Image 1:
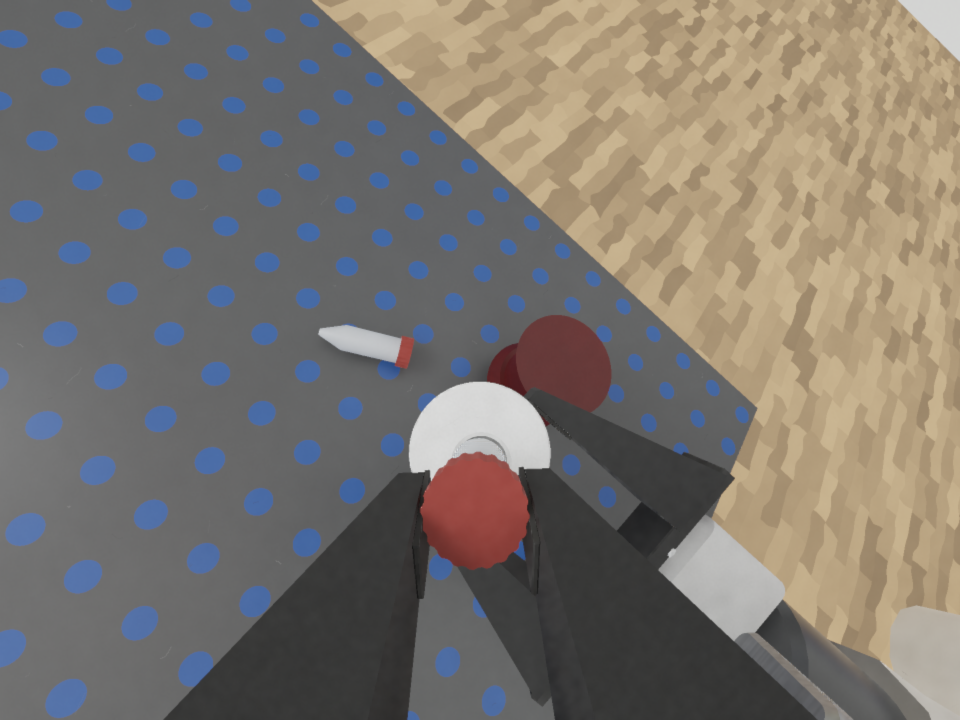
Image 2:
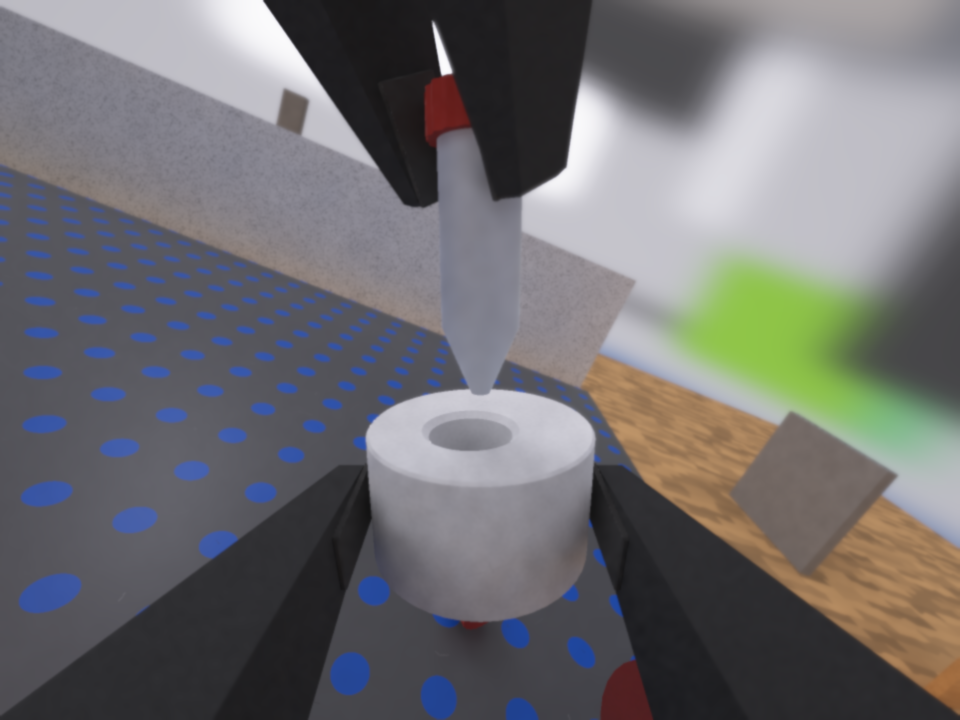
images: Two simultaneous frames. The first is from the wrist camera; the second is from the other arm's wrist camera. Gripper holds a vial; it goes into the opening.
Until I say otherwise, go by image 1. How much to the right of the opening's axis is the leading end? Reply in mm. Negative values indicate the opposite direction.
-0.5

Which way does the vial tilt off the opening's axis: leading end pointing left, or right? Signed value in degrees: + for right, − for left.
0.0

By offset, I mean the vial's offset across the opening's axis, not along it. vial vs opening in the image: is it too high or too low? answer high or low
high

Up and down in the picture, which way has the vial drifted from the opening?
Up
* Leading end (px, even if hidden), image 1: (479, 456)
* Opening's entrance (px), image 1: (481, 462)
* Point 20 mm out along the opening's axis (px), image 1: (480, 477)
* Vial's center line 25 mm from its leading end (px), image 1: (477, 475)
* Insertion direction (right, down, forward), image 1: [0.01, 0.06, 1.00]
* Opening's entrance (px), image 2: (470, 428)
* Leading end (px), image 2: (480, 392)
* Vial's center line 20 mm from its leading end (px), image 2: (480, 293)
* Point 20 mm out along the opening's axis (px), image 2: (470, 330)
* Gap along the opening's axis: 6.9 mm
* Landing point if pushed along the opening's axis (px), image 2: (480, 423)
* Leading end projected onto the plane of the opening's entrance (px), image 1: (479, 453)

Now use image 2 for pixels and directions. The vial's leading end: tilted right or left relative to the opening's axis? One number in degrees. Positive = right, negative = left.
0.0
